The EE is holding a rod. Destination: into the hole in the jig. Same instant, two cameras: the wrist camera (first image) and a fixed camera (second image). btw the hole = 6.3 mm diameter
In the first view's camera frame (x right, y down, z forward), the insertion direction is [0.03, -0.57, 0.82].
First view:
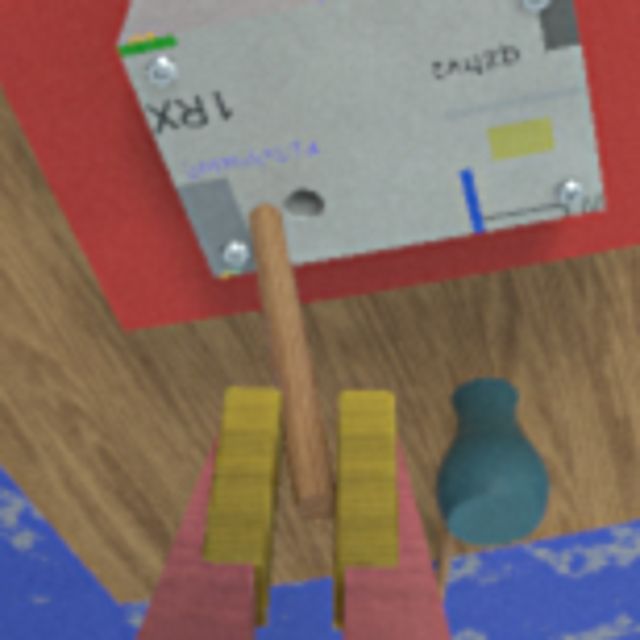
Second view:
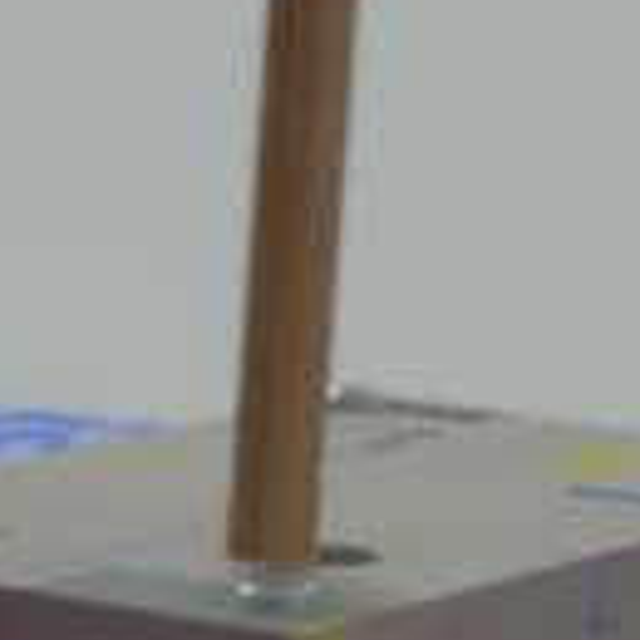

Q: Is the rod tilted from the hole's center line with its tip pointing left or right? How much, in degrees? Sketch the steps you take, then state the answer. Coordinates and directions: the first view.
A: Tip at (264, 218)
50 mm back along its center line: (303, 429)
If it were straight, that would be at (240, 459)
The difference has a component of 60.1 px right
At about 7.53 px/mm, that's 60.1 / 7.53 = 8.0 mm
Its rear end leans asin(8.0 / 50) = 9° that way, so its tip points left
So: Left, 9°
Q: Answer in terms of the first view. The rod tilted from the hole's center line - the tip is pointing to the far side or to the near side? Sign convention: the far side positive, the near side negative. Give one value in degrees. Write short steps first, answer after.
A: Tip at (264, 218)
50 mm back along its center line: (303, 429)
If it were straight, that would be at (240, 459)
The difference has a component of 29.5 px to the near side
At about 4.57 px/mm, that's 29.5 / 4.57 = 6.5 mm
Its rear end leans asin(6.5 / 50) = 7° that way, so its tip points to the far side
So: 7
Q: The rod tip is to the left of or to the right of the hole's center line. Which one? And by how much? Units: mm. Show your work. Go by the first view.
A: Tip at (264, 218), hole at (304, 205)
Gap along the axis ≈ 0.7 mm
Pushed straight in, it lands at (265, 215)
Its miss has a component of 37.9 px left
Scale that way ≈ 6.07 px/mm
Offset = 37.9 / 6.07 = 6.2 mm
So: Left, 6.2 mm
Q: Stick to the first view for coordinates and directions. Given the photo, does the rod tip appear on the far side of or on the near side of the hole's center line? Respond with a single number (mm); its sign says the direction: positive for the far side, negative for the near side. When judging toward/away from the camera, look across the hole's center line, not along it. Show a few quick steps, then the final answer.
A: The first view: tip at (264, 218), hole at (304, 205)
The second view: tip at (269, 562), hole at (330, 555)
Let g be the gap along the axis, d the offset away from the first view's camera, and s the offset to the right in the first view
s ≈ -6.3 mm
In the first view it looks 2.6 mm out along the axis: 0.65 g + 0.76 d + 0.02 s = 2.6
In the second view it looks -0.4 mm out along the axis: 0.98 g - 0.16 d + 0.11 s = -0.4
Solving: g = 0.8 mm, d = 2.9 mm
So: 2.9
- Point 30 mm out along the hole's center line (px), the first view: (295, 338)
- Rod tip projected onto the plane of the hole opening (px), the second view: (269, 574)
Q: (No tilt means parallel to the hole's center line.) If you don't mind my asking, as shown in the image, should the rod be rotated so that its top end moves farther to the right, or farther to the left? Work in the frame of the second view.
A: Its top end should move 4° farther to the left.
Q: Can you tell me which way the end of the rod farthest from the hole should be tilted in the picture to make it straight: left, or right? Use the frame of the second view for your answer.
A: Left
